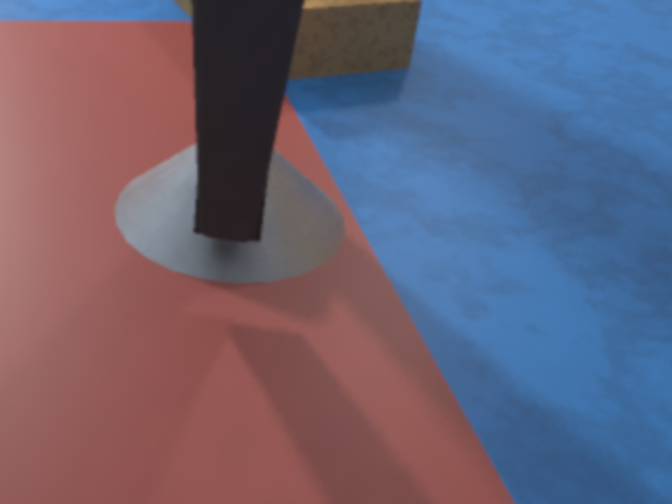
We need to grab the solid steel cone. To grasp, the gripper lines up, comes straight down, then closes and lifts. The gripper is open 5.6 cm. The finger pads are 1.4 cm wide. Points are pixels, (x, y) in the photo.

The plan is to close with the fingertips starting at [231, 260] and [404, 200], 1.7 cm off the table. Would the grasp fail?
Yes
